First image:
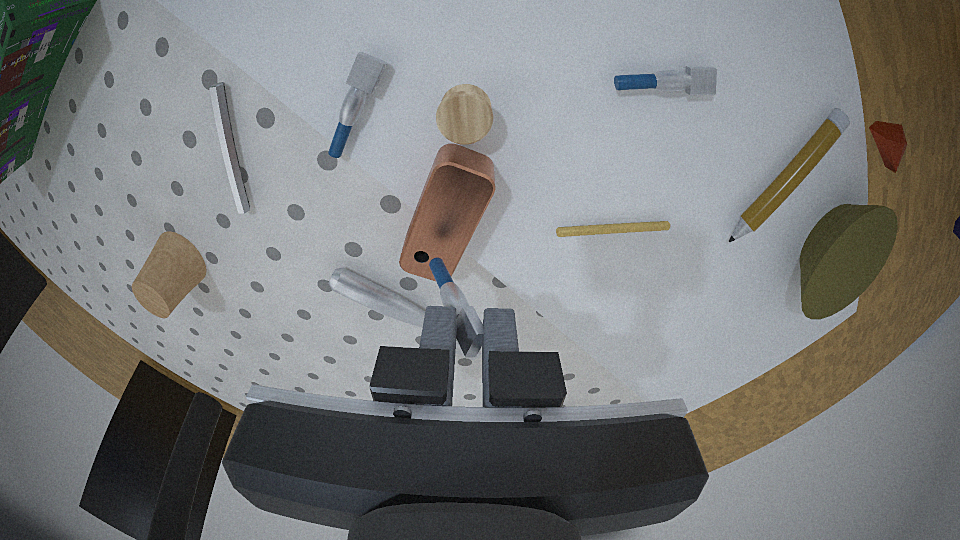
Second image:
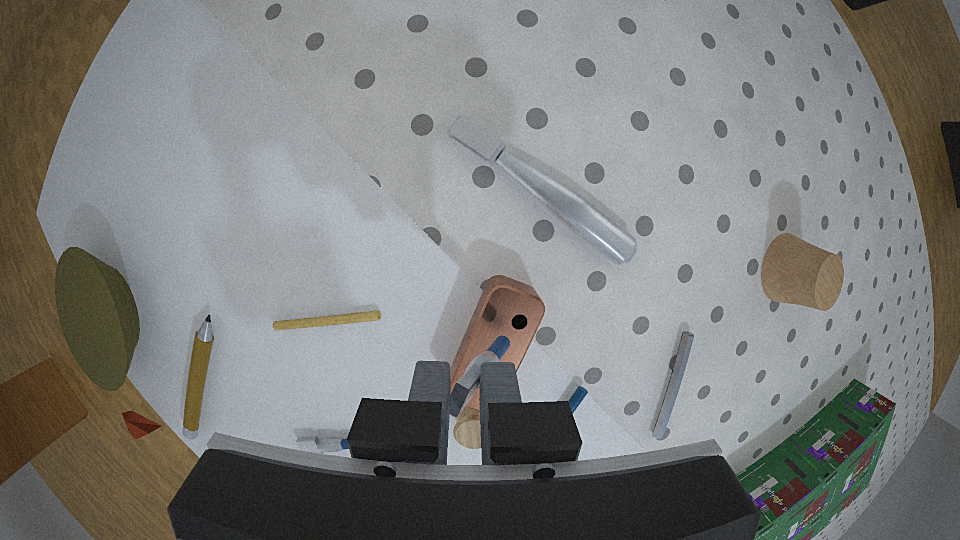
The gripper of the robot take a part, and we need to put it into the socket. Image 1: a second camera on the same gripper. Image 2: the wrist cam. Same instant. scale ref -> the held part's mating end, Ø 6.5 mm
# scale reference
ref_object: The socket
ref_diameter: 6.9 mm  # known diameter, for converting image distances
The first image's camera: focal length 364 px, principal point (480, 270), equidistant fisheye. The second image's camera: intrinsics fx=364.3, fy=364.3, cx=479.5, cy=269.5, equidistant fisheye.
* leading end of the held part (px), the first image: (435, 263)
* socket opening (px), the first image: (421, 257)
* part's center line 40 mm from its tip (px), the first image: (468, 329)
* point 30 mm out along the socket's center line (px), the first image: (412, 303)
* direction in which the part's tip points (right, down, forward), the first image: [-0.38, -0.62, 0.69]
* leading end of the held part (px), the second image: (503, 342)
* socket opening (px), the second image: (519, 322)
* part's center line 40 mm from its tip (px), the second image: (466, 388)
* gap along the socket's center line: 10.4 mm
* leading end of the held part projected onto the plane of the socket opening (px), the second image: (500, 333)
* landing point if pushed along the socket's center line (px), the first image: (438, 248)
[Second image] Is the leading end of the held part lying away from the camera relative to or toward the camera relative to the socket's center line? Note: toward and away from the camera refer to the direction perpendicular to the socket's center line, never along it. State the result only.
away
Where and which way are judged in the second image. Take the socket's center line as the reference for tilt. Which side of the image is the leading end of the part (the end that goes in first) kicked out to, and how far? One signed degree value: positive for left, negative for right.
-21.3°
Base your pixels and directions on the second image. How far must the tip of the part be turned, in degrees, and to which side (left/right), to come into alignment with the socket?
21.3 degrees, left
